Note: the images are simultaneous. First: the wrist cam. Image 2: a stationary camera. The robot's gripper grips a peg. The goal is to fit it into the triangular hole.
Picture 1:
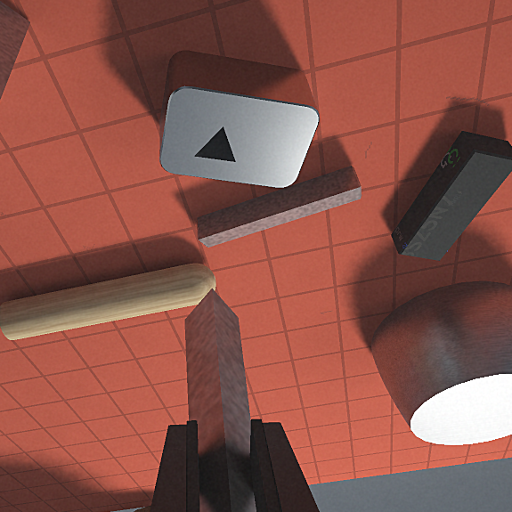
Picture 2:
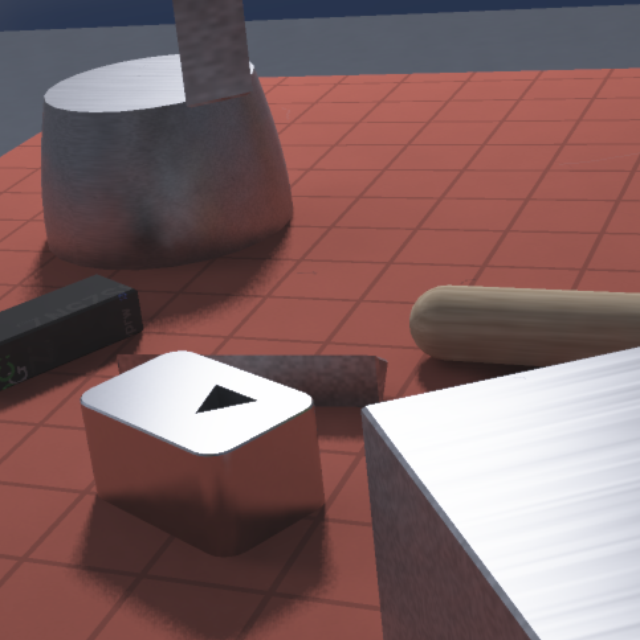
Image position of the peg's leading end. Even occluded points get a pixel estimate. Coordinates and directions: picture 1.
x=211, y=306
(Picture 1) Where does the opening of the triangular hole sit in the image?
x=217, y=148
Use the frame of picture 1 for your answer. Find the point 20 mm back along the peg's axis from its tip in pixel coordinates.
x=218, y=393
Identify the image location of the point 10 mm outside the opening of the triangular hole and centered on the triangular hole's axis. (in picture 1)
x=220, y=171
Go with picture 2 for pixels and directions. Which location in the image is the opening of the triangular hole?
x=223, y=399
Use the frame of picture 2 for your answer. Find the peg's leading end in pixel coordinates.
x=212, y=98
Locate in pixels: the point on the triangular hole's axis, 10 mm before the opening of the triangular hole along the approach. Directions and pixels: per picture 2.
x=215, y=346
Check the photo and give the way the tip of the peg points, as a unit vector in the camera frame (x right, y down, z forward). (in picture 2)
[0.13, 0.91, 0.39]
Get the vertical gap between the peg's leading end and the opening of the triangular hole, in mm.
52.6
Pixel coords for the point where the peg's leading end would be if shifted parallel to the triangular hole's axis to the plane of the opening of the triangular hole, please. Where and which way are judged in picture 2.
x=251, y=398
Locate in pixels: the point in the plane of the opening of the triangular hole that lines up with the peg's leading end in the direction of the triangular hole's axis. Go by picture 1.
x=200, y=156
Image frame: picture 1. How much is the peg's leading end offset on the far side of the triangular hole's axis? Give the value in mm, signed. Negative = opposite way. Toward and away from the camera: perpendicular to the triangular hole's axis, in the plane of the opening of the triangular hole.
+1.8
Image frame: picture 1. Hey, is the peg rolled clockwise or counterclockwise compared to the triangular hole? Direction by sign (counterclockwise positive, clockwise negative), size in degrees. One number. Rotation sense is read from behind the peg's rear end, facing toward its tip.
+11
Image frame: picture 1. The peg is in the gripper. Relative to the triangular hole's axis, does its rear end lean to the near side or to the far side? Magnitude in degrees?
1° to the far side
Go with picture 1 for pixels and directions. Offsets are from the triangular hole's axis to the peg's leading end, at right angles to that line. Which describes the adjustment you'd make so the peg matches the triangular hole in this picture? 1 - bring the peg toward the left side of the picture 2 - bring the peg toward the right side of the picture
2
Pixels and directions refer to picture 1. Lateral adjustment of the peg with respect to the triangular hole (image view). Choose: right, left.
Right
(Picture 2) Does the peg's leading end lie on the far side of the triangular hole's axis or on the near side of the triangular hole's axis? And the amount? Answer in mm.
1.2 mm to the near side
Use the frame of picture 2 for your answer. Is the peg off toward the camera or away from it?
toward
